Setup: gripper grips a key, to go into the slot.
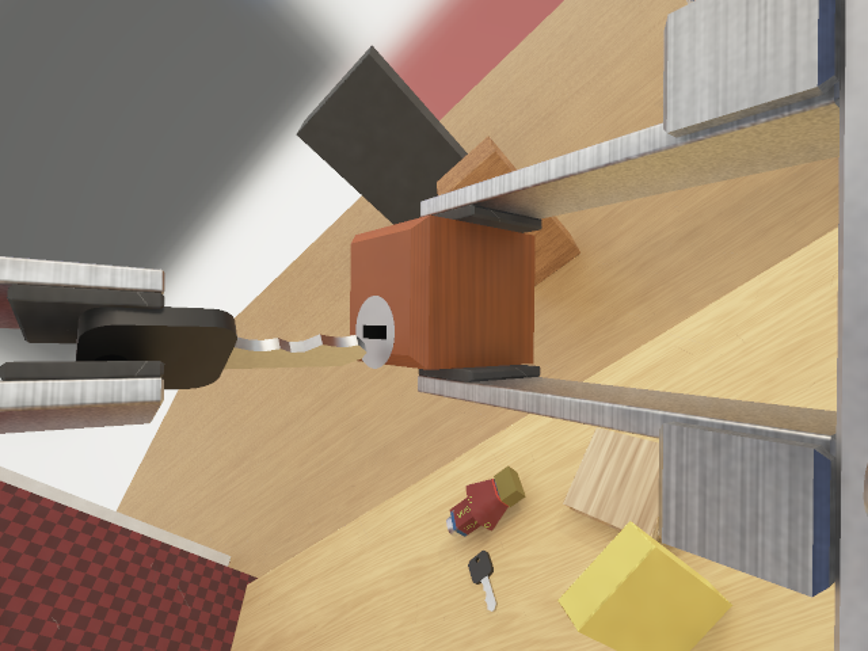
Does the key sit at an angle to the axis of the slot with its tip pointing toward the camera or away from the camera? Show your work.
If it were straight, the key would be seen about 59° from end-on
It's seen about 62° from end-on
Its rear end leans 62 - 59 = 3° away from the camera, so its tip points toward the camera
Final answer: Toward
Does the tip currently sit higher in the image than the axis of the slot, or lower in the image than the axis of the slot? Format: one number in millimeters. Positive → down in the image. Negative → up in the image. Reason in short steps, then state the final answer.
Tip at (363, 350), slot at (374, 332)
Gap along the axis ≈ 2.4 mm
Pushed straight in, it lands at (374, 350)
Its miss has a component of 18.3 px down in the image
Scale that way ≈ 5.24 px/mm
Offset = 18.3 / 5.24 = 3.5 mm
Final answer: +3.5
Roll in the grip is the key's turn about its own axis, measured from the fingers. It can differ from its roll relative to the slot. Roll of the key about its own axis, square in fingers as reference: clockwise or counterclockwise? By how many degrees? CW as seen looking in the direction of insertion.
Counterclockwise, 15°
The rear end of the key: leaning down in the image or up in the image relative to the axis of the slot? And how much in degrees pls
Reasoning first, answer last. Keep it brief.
Tip at (363, 350)
30 mm back along its center line: (186, 351)
If it were straight, that would be at (187, 354)
The difference has a component of 2.9 px up in the image
At about 6.66 px/mm, that's 2.9 / 6.66 = 0.4 mm
Its rear end leans asin(0.4 / 30) = 1° that way, so its tip points down in the image
Final answer: Up, 1°
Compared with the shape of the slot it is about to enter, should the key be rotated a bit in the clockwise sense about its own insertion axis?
Yes
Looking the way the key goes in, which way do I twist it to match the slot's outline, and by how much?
Clockwise, 33°
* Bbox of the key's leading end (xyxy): [359, 342, 367, 358]
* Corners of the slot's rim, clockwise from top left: (362, 325), (386, 325), (386, 339), (362, 338)
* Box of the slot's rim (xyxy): [362, 325, 386, 339]
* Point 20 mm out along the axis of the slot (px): (270, 331)
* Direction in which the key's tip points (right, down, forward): [0.80, 0.03, 0.60]
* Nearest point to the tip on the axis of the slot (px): (363, 332)
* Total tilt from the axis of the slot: 2°
